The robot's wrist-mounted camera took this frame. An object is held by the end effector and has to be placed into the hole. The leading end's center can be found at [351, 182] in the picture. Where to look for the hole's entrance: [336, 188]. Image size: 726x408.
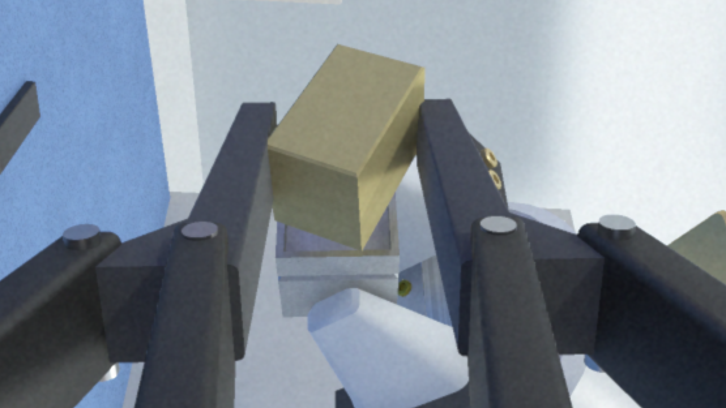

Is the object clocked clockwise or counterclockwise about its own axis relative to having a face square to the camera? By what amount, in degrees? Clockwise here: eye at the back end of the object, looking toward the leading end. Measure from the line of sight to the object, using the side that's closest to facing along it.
clockwise, 28°

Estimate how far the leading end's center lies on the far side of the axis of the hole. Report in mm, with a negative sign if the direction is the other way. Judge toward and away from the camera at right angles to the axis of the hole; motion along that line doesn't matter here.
-9.0

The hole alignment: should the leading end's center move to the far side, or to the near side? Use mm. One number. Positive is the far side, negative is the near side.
9.0

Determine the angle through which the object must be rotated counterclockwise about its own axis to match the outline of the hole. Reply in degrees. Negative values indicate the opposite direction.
26

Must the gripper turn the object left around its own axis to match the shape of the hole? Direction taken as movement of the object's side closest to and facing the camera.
no

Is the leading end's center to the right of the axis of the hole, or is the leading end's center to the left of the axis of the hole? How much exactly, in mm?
right, 3.0 mm

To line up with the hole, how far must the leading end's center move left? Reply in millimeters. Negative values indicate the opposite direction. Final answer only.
3.0

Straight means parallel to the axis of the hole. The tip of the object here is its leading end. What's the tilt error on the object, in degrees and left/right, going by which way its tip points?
2° right

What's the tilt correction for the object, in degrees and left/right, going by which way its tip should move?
2° left

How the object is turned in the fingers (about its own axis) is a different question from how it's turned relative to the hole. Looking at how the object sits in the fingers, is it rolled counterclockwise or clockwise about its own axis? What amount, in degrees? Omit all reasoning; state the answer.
clockwise, 26°

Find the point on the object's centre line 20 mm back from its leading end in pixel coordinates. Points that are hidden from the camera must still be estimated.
[346, 109]

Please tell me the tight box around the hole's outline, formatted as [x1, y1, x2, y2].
[283, 131, 391, 251]

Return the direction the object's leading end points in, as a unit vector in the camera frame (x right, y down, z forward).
[0.05, 0.67, 0.74]

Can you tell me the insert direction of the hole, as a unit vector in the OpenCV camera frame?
[0.01, 0.67, 0.74]

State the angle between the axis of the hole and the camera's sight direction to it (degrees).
41°

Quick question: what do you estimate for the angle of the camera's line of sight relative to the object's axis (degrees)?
41°

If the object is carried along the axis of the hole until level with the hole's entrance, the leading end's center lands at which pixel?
[351, 220]

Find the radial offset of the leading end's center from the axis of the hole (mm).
9.5 mm
